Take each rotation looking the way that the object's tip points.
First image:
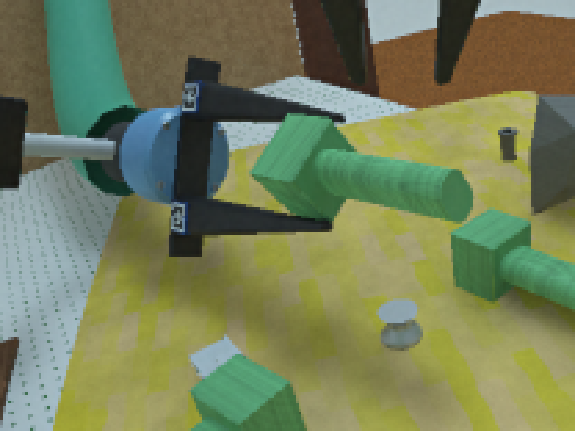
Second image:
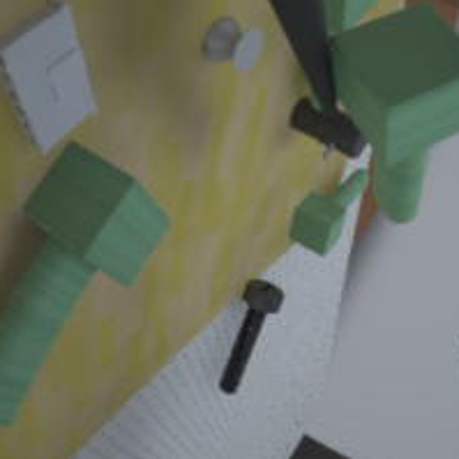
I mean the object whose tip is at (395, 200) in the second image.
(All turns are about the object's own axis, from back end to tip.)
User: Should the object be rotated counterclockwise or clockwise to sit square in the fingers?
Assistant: Clockwise

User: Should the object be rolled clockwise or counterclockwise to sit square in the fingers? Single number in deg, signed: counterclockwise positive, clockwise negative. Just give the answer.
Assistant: -31
